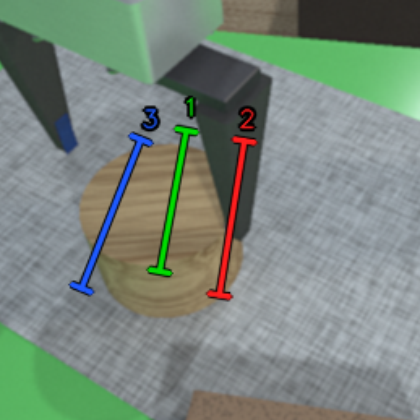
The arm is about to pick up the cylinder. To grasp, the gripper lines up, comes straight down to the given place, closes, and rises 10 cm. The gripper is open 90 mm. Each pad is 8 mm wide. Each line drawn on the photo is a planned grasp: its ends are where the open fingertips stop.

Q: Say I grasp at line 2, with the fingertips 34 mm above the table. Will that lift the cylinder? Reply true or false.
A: false
